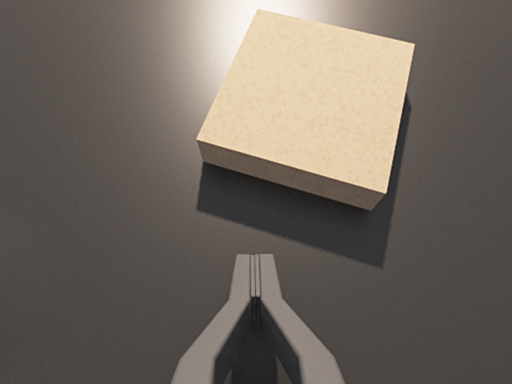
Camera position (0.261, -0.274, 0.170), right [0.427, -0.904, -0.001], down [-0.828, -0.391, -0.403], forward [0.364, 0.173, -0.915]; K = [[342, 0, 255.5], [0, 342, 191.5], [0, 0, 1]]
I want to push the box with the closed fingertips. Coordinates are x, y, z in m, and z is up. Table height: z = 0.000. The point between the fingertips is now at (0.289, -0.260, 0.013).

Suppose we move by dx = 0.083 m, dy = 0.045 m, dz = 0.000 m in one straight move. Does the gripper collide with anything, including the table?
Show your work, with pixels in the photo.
Path of the gripper's tip: (255, 268) to (246, 101)
Height above the table: 0.013 m to 0.013 m
After 0.047 m, a finger hits the box at (265, 161).
Answer: Yes
